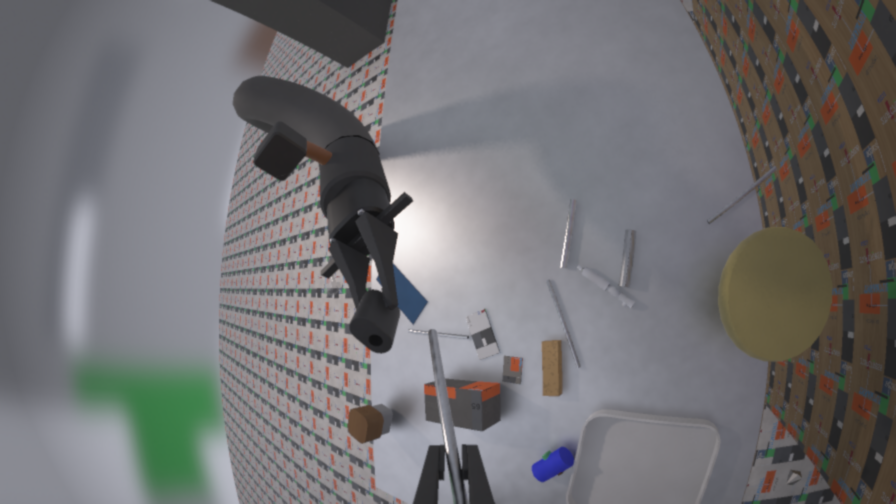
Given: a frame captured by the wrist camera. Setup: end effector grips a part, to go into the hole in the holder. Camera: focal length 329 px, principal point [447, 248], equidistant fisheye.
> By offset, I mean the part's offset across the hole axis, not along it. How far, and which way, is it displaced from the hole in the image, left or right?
30.0 mm right

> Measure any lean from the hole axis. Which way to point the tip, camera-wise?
Away from the camera.

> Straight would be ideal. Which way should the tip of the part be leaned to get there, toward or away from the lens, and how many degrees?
Away from the lens, 3°

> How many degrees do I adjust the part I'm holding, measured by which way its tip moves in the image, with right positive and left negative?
9°

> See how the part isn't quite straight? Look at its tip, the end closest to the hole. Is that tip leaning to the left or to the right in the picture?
Left

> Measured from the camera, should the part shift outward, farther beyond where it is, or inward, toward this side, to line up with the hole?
Outward

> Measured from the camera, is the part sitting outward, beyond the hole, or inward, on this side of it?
Inward
